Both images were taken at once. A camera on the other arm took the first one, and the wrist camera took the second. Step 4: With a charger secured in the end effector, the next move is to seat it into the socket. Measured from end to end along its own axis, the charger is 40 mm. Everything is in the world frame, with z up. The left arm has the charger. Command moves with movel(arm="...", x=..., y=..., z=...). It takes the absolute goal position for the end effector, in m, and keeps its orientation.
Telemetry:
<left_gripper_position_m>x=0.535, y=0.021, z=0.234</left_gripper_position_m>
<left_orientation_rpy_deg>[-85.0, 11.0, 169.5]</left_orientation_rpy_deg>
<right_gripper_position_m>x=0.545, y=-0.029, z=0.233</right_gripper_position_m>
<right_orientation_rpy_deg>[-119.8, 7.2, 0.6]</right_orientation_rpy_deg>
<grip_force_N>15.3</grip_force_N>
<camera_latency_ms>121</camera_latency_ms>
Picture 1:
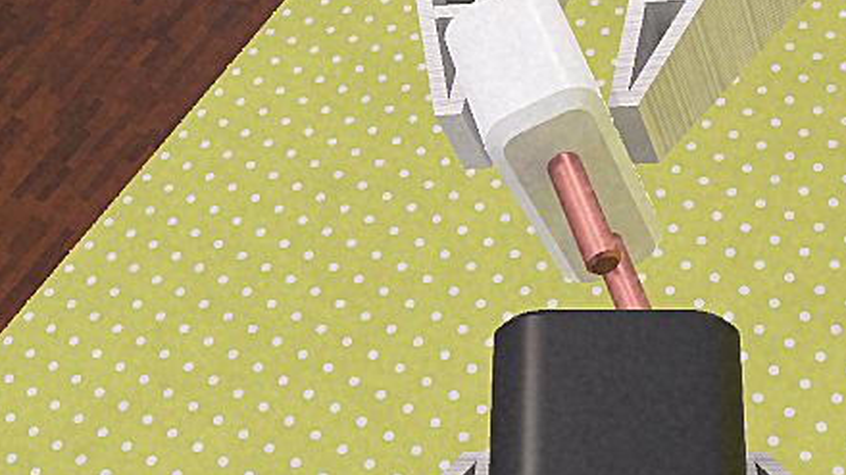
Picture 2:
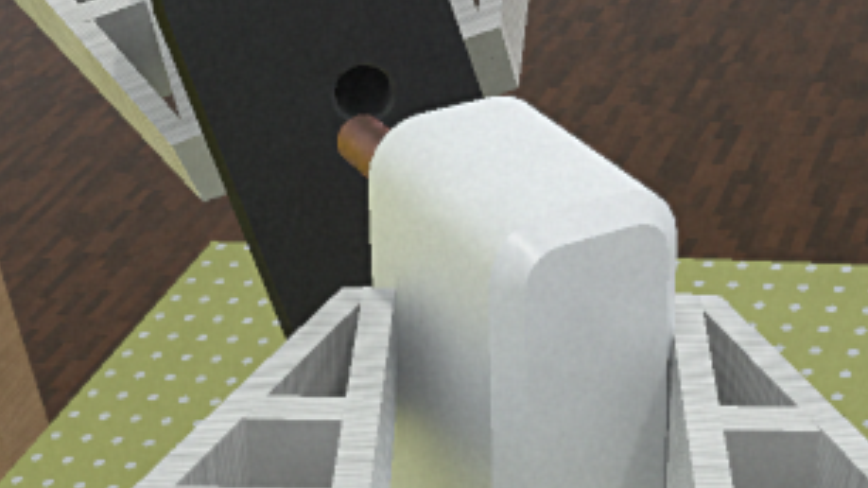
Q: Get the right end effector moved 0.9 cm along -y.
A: movel(arm="right", x=0.545, y=-0.038, z=0.233)
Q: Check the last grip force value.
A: 15.3 N
